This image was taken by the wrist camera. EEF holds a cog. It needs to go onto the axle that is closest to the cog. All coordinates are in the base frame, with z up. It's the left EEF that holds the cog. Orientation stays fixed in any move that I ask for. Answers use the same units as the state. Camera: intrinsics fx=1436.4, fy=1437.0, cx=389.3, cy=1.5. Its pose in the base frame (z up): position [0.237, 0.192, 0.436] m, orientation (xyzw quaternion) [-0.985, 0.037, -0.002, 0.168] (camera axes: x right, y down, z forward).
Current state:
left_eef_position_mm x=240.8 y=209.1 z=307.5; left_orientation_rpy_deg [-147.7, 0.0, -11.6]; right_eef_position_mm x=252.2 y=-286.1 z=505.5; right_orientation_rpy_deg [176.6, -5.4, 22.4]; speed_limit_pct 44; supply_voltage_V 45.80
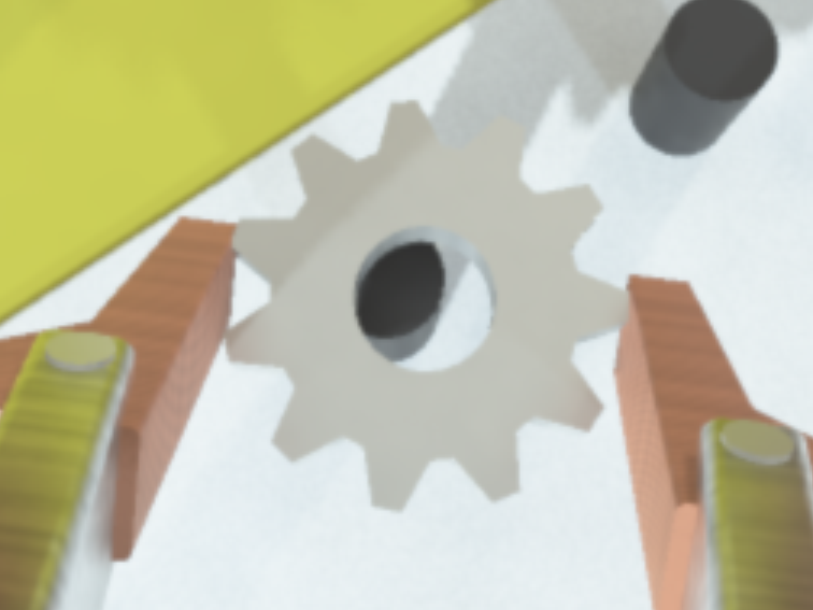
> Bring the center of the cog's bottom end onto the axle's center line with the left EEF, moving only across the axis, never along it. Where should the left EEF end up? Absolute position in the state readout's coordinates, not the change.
x=237.6 y=213.5 z=307.5
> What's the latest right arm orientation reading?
[176.6, -5.4, 22.4]
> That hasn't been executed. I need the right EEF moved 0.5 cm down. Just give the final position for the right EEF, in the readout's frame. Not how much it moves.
x=252.2 y=-286.1 z=500.5
